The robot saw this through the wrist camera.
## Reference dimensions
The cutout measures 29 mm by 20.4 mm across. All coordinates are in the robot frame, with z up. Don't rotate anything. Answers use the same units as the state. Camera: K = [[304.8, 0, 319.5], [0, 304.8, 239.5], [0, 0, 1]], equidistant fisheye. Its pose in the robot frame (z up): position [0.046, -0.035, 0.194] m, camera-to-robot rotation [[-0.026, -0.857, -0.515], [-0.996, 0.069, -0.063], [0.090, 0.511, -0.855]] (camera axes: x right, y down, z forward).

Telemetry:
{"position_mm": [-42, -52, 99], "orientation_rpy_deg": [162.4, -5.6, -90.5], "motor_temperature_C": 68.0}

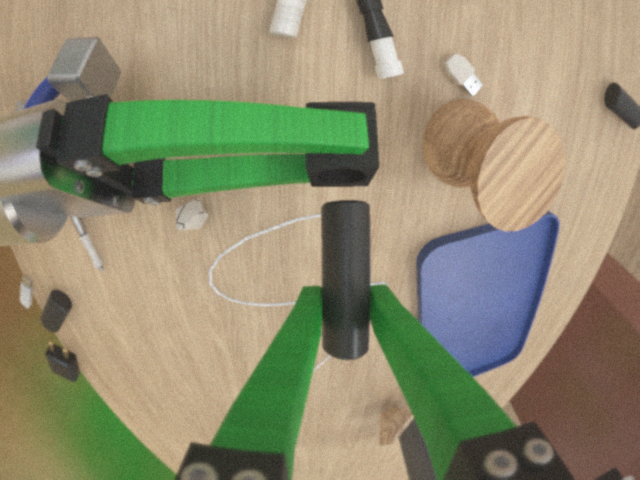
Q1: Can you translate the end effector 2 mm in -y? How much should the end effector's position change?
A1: [0, -2, 0]
